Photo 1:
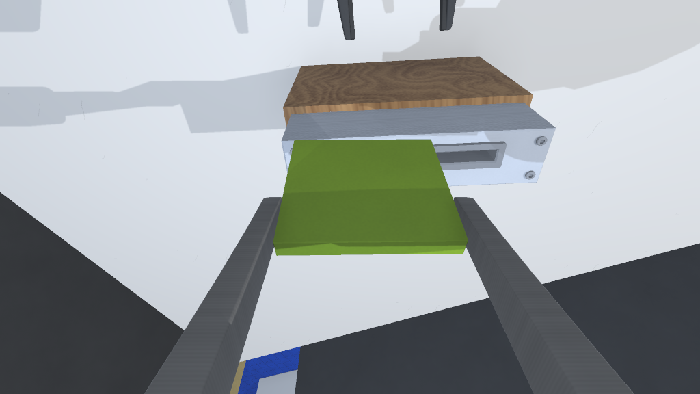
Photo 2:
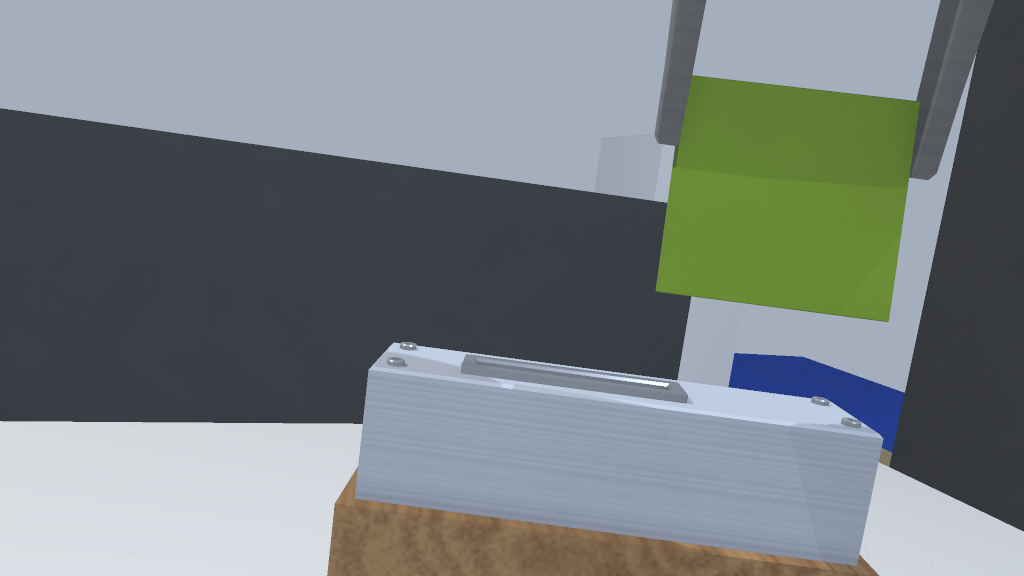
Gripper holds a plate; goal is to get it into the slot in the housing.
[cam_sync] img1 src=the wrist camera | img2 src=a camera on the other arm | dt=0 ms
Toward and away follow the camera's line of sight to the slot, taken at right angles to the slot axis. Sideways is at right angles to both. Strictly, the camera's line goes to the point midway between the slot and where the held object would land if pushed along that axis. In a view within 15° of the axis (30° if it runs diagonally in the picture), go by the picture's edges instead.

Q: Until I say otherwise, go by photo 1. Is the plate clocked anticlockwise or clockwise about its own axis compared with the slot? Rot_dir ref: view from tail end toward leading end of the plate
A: clockwise

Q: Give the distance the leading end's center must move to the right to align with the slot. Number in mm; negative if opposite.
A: 29

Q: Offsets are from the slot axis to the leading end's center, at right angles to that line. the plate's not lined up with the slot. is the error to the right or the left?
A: to the left

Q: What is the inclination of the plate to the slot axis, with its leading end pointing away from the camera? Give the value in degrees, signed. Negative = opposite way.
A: -6

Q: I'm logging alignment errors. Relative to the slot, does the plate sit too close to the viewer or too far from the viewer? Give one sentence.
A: It sits too close to the viewer.

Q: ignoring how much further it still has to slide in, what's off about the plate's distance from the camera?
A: it's too close

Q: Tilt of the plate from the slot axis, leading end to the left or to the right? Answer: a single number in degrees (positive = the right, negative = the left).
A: 2

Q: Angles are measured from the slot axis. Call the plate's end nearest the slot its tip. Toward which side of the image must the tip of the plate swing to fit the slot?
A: Left
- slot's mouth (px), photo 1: x=442, y=158
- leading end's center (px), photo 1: x=362, y=145
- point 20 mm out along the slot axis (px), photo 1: x=454, y=182
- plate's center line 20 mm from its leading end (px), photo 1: x=365, y=180
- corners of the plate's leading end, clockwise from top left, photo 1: x=294, y=139, x=430, y=138, x=428, y=151, x=296, y=152
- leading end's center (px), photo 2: x=769, y=306
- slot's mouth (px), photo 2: x=573, y=374
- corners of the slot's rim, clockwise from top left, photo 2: x=478, y=358, x=667, y=383, x=671, y=390, x=476, y=363
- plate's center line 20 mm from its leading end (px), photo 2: x=781, y=216
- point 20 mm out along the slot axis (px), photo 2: x=584, y=297
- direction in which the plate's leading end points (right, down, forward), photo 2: [-0.13, 0.99, 0.02]
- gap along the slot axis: 26 mm
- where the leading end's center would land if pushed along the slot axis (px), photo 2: x=748, y=421
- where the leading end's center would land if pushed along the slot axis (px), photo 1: x=360, y=117
